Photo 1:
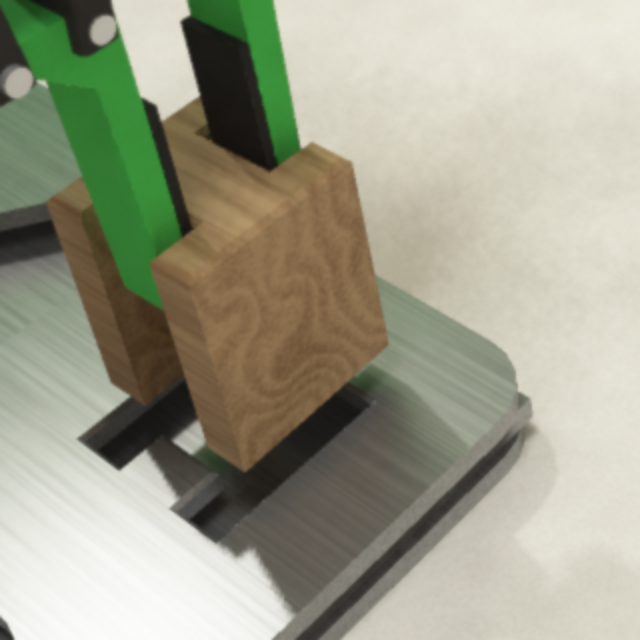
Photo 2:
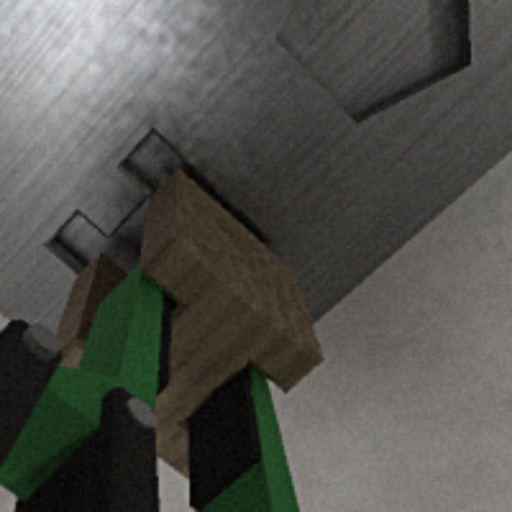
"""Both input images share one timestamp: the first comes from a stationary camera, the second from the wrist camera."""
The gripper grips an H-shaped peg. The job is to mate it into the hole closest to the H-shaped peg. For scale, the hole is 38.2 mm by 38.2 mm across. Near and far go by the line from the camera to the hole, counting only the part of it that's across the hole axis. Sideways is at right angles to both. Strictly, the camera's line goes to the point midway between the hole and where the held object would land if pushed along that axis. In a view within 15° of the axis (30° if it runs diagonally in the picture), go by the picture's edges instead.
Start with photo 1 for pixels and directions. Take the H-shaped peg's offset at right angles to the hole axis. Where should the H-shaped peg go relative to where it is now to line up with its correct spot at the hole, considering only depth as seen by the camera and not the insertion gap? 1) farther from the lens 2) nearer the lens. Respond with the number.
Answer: 2

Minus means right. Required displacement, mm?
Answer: 7.1 mm

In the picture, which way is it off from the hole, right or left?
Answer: right

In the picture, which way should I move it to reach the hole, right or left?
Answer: left
